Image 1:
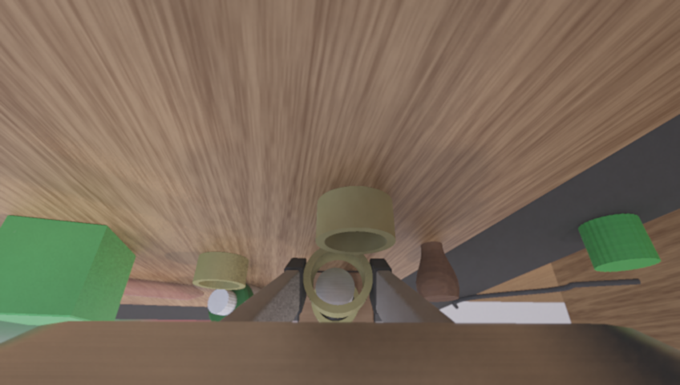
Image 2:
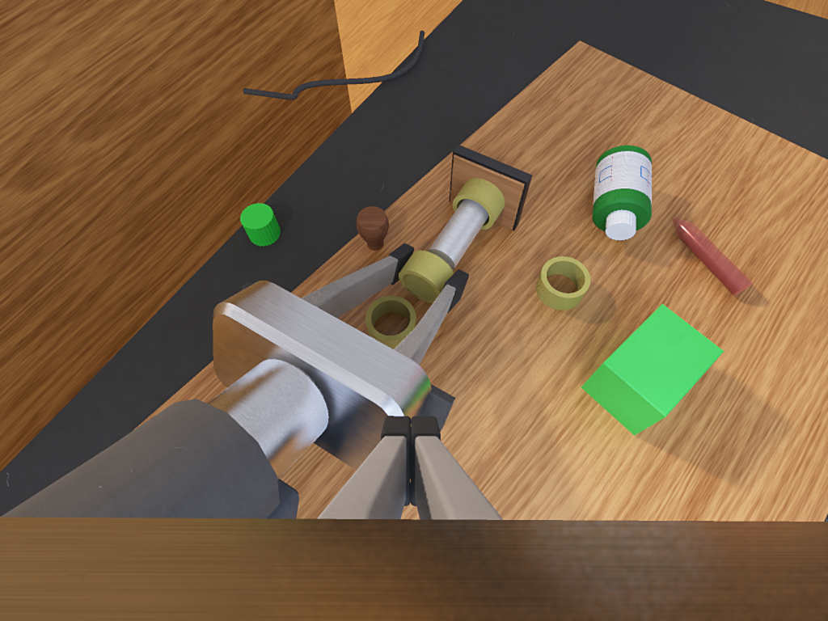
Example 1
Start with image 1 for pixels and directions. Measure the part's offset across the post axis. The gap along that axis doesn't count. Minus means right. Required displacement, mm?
1.6 mm
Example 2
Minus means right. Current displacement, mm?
-1.6 mm
